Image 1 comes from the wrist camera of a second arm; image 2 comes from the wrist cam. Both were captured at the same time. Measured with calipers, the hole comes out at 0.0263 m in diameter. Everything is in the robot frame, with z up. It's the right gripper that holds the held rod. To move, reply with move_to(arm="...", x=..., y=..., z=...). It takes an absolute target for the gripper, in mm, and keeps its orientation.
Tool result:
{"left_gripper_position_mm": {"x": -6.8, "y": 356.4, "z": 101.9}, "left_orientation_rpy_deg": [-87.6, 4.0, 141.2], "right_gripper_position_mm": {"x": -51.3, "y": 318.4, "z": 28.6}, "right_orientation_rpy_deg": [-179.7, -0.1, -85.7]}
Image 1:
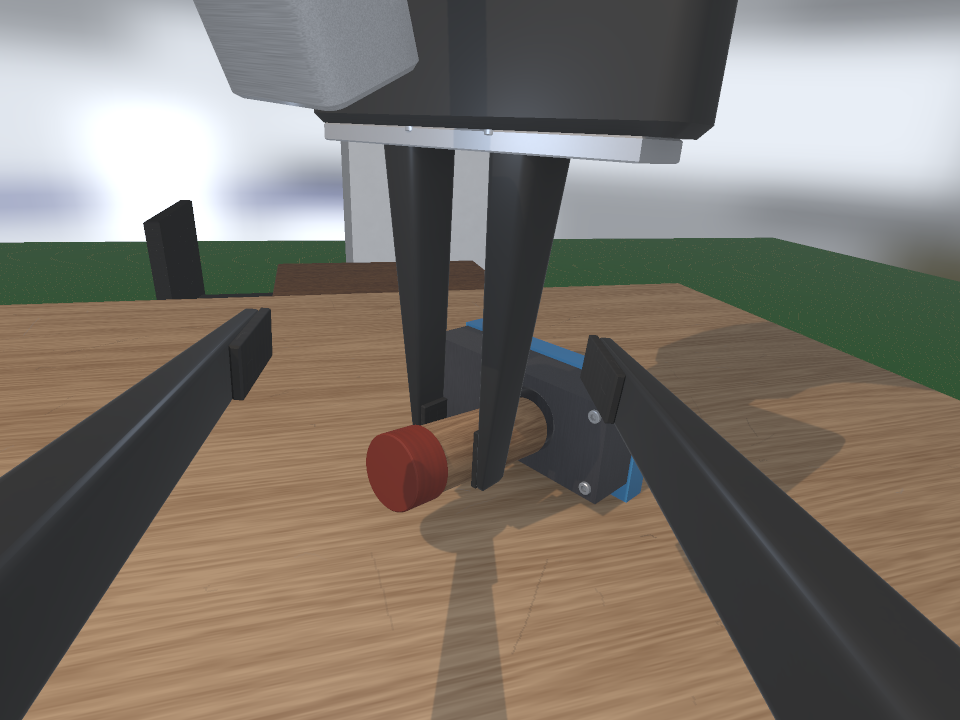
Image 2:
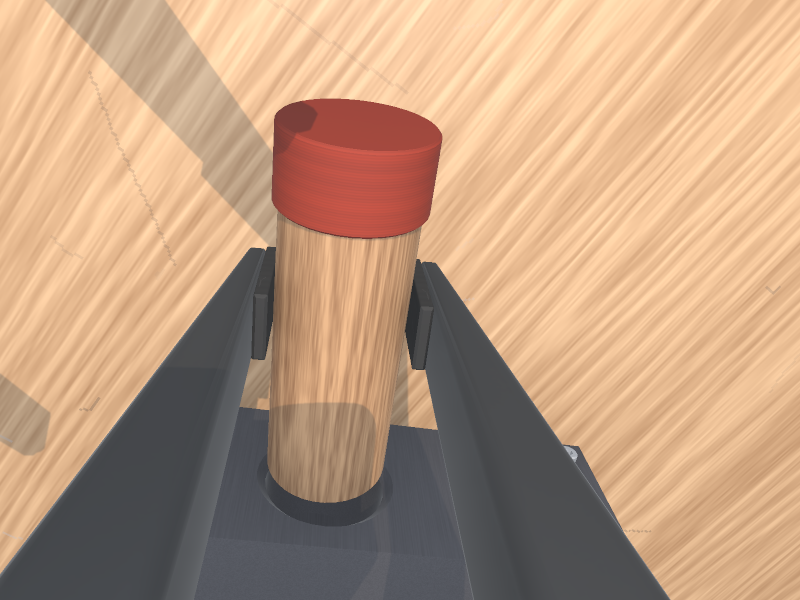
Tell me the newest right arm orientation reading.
[-179.7, -0.1, -85.7]
